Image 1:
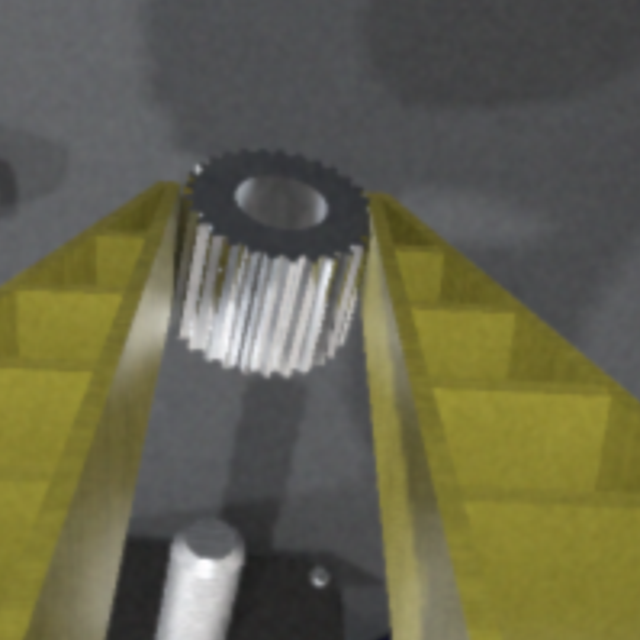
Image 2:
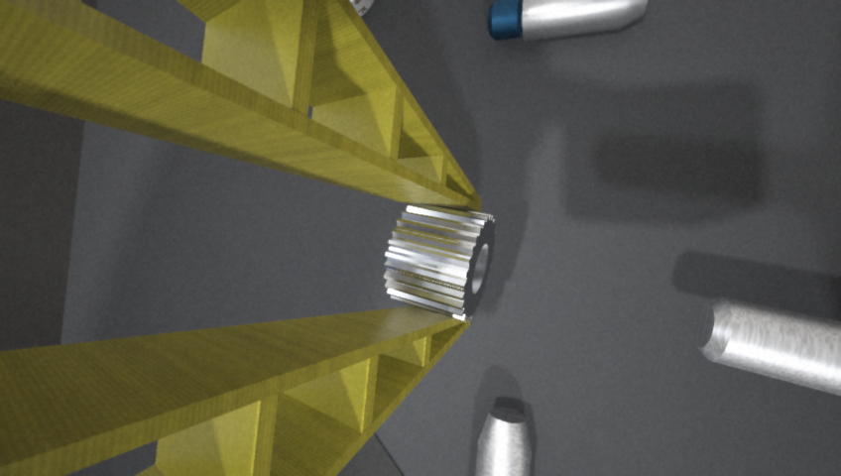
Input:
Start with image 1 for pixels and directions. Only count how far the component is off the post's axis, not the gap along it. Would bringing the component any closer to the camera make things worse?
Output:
No
